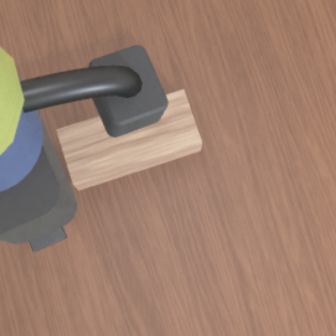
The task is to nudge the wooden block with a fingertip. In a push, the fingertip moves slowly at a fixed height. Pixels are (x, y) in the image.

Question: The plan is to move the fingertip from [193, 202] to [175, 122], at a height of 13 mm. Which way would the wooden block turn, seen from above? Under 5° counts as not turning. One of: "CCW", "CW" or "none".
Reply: CCW
